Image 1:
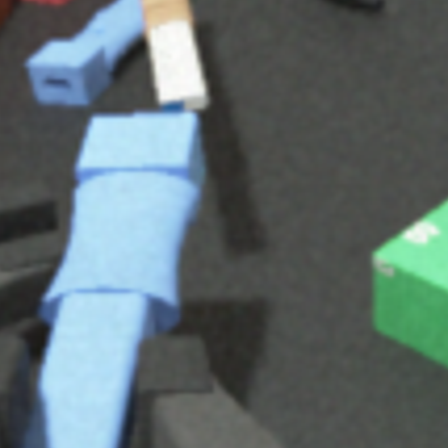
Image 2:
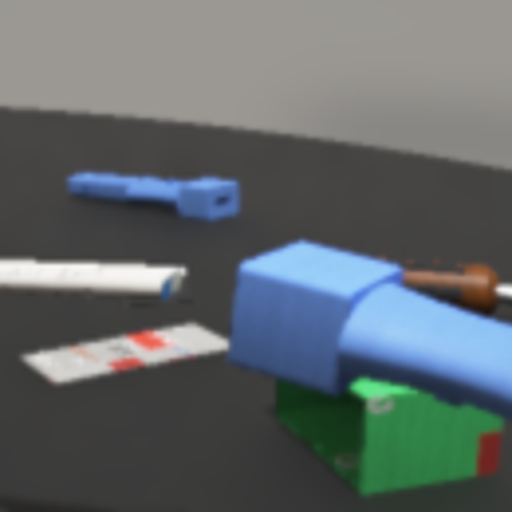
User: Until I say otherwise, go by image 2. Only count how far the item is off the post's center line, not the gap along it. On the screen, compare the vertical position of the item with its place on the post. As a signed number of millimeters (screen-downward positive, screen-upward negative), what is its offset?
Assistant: +1.4 mm
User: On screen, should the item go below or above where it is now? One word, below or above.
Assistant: above
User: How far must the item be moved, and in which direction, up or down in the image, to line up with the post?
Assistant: 1.4 mm up
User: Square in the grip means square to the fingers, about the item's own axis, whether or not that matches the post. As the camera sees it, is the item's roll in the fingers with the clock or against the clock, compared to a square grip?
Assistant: against the clock
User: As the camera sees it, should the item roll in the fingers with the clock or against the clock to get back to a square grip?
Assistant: with the clock
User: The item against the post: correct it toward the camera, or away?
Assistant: away
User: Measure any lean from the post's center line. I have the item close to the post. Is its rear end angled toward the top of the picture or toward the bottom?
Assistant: Bottom
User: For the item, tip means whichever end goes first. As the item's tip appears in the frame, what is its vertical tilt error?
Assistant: Tip tilted up
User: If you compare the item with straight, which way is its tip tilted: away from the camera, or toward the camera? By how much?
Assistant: Away from the camera, 11.0 degrees
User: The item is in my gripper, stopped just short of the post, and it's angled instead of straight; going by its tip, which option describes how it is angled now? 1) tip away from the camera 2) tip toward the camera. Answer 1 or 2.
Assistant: 1
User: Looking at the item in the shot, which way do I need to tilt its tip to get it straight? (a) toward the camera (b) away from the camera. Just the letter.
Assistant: a
